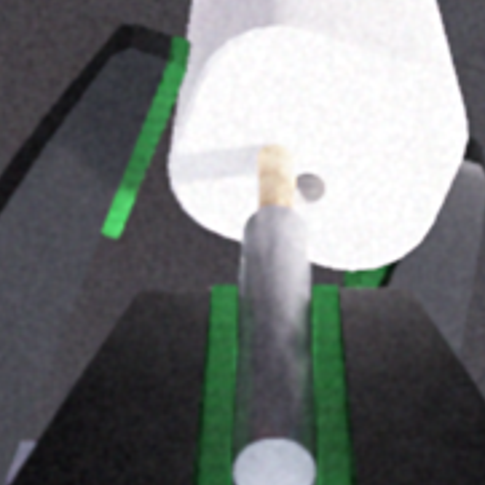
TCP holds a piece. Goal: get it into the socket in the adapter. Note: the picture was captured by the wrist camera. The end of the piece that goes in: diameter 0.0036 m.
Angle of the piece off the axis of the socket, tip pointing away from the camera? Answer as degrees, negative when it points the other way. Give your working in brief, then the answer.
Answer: Tip at (275, 158)
30 mm back along its center line: (274, 389)
If it were straight, that would be at (274, 389)
The difference has a component of 0.0 px nearer to the camera
At about 11.28 px/mm, that's 0.0 / 11.28 = 0.0 mm
Its tail end leans asin(0.0 / 30) = 0° that way
So: 0
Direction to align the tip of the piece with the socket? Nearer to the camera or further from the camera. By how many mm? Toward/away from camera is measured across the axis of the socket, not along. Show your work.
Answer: Tip at (275, 158), socket at (307, 188)
Gap along the axis ≈ 0.2 mm
Pushed straight in, it lands at (275, 157)
Its miss has a component of 32.0 px nearer to the camera
Scale that way ≈ 9.09 px/mm
Offset = 32.0 / 9.09 = 3.5 mm
So: Further, 3.5 mm
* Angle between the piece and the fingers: 0 deg
